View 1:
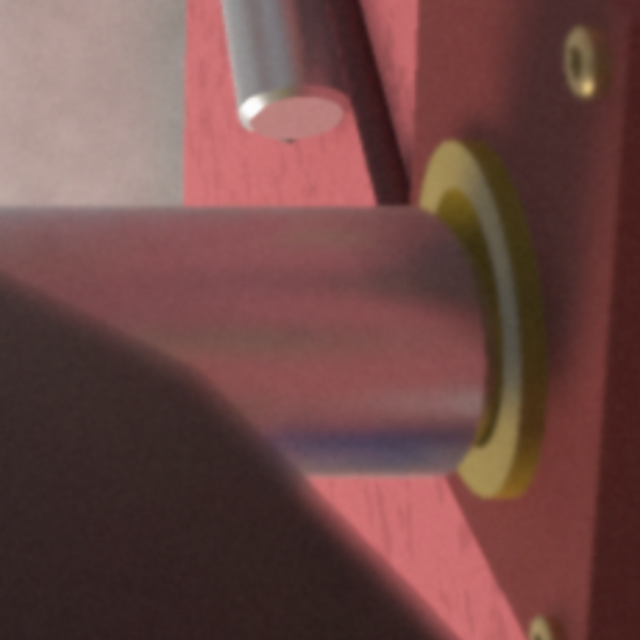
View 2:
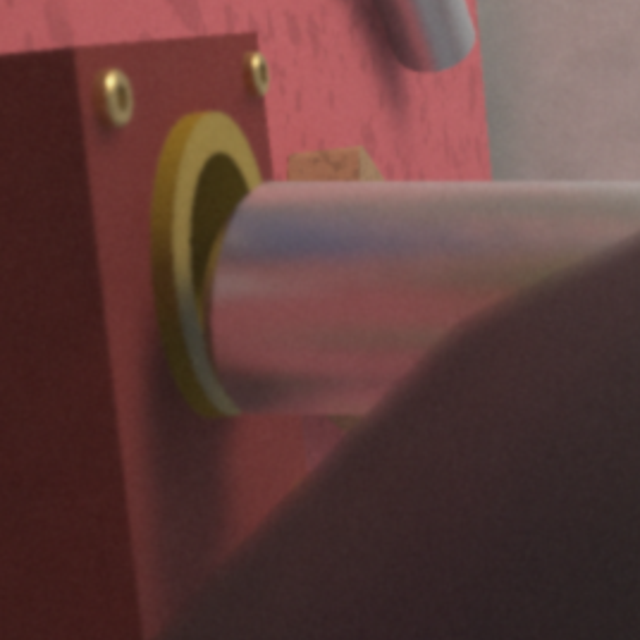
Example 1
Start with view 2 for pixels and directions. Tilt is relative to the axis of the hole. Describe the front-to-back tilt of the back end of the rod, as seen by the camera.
Leaning toward the camera
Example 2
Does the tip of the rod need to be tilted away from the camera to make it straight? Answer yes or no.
no
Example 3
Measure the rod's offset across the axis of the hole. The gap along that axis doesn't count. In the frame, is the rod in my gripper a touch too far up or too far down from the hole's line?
down
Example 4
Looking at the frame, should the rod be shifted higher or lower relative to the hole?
Higher
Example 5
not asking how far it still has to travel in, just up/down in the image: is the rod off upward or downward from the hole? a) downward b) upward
a
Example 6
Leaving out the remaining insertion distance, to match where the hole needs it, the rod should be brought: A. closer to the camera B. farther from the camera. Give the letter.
B
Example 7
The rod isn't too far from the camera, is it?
No, it isn't.
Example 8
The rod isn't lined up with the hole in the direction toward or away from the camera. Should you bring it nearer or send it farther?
Farther
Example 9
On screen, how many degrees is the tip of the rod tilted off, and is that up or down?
7°, up
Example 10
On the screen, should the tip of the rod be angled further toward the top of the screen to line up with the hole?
No
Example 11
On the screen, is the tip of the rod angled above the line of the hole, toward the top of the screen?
Yes
